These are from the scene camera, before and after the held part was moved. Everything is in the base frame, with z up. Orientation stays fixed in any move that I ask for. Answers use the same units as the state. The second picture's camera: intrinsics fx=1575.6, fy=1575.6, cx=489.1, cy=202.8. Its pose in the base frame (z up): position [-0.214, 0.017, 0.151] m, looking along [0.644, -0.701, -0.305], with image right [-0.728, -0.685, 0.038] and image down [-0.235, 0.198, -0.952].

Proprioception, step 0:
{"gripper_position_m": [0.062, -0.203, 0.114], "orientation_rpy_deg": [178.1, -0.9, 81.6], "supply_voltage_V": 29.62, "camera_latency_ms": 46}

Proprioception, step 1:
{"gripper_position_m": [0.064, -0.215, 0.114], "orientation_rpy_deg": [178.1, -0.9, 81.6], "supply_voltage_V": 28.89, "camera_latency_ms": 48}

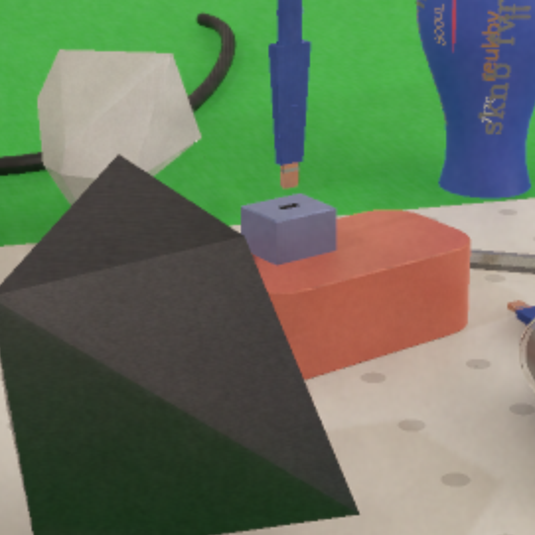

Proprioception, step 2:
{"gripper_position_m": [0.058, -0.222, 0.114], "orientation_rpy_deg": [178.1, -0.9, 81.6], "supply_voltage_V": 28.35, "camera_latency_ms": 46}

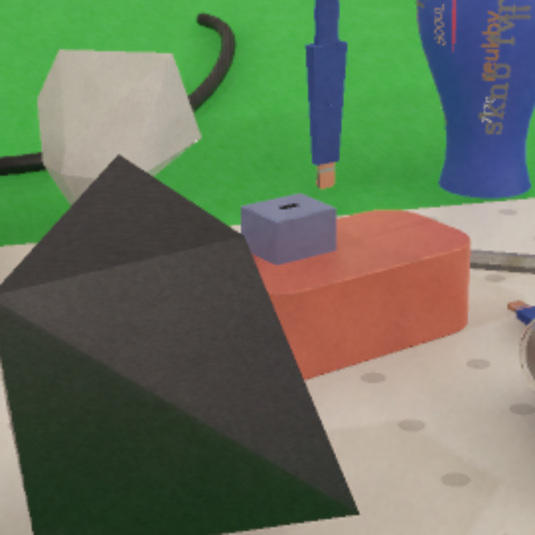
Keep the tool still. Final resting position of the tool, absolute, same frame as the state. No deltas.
[0.058, -0.222, 0.114]
